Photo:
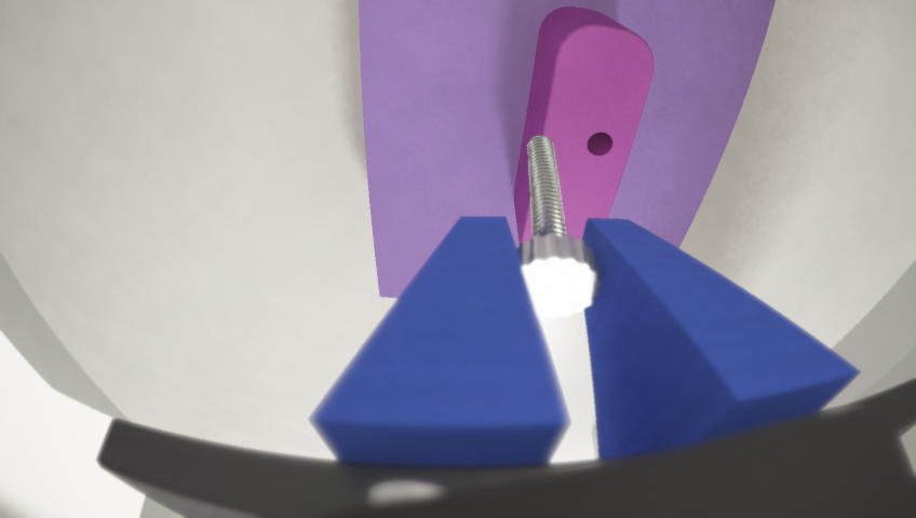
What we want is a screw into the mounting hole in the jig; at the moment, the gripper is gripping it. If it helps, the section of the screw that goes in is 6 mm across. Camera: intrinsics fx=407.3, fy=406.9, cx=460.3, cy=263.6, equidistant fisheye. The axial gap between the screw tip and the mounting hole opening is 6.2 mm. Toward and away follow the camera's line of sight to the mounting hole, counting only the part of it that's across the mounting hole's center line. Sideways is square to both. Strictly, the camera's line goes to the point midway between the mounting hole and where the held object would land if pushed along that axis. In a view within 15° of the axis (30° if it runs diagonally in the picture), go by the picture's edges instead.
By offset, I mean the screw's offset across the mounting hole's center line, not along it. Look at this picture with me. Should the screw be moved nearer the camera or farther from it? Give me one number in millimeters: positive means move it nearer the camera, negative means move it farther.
-9 mm

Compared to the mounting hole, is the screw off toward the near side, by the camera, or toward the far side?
Toward the near side, 9 mm.

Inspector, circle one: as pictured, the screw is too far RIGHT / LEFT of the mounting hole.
Left

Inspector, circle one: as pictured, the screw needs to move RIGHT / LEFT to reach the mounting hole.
Right

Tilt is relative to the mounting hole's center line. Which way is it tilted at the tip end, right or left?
right

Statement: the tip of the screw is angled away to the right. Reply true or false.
true

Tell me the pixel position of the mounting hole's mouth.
(600, 144)

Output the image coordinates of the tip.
(540, 145)

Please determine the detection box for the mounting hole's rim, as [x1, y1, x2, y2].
[587, 132, 612, 155]

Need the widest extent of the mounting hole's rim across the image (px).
26

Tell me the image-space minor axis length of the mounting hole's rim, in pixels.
23

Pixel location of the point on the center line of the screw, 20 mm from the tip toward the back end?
(546, 200)

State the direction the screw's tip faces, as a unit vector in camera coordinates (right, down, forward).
[0.10, -0.74, 0.67]

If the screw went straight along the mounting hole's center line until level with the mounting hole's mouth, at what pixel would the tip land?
(536, 134)
